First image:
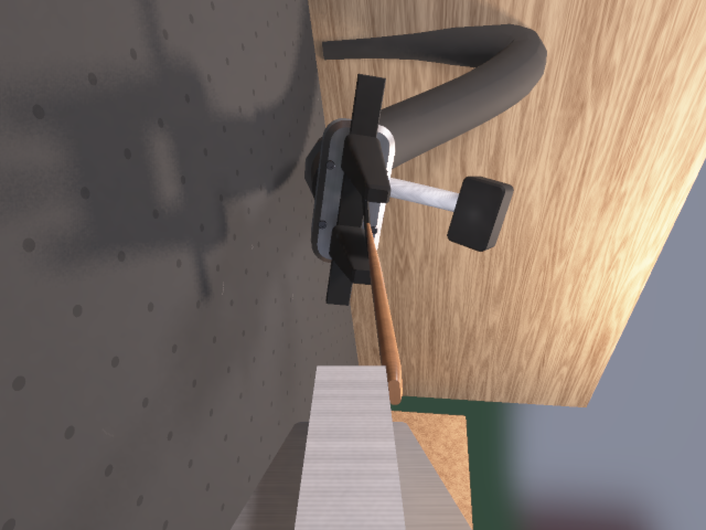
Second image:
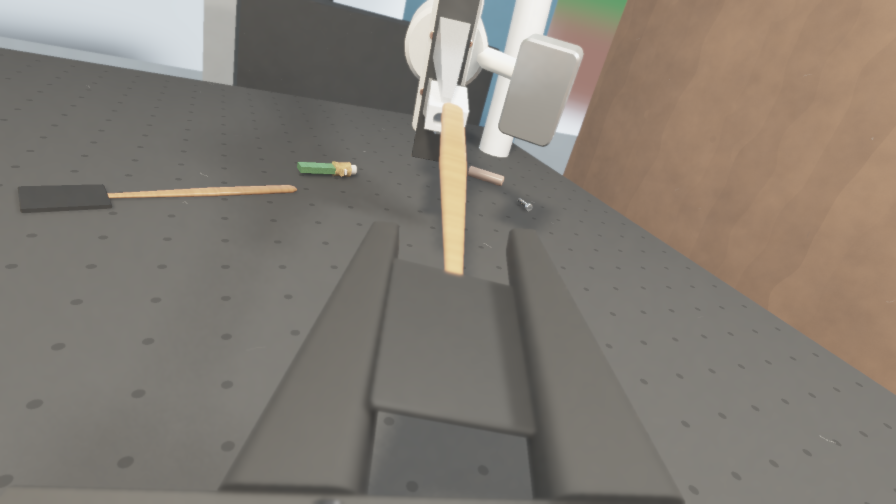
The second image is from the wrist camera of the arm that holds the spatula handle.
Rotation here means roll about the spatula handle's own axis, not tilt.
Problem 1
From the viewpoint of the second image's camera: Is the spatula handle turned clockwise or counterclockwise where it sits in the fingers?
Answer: Clockwise
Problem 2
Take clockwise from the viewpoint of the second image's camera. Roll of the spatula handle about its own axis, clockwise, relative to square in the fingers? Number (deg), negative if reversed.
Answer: 14
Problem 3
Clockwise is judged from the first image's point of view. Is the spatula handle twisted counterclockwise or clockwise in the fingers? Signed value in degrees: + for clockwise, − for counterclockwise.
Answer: -14
